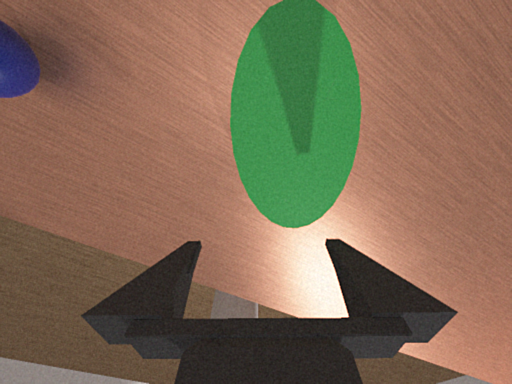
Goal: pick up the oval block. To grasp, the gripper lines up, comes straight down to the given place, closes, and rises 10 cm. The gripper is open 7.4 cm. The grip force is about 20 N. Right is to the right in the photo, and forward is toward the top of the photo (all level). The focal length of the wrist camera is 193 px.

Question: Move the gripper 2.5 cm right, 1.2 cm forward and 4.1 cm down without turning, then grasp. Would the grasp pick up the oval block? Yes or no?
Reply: Yes
